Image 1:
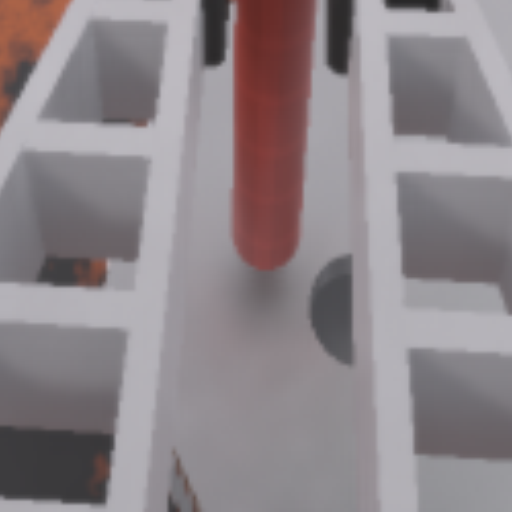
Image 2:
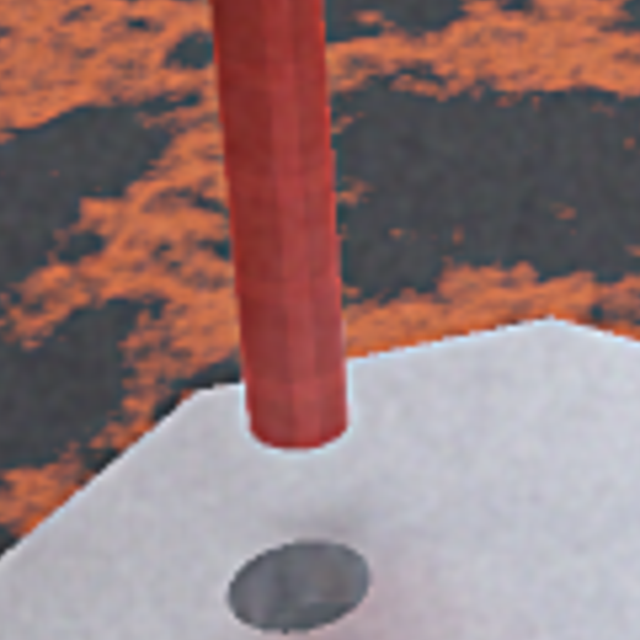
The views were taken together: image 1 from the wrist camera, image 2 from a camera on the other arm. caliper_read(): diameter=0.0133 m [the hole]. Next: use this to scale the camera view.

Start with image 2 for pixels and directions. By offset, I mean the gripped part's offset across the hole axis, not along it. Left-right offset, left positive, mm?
-3.3 mm
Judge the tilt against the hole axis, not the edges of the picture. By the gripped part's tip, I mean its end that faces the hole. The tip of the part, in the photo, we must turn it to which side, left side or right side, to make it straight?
right
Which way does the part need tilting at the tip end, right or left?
Right
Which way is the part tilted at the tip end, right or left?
Left
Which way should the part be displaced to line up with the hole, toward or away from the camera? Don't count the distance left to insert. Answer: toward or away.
toward
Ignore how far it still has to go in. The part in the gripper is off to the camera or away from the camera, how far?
Away from the camera, 13.6 mm.
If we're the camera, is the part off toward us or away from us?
away from us
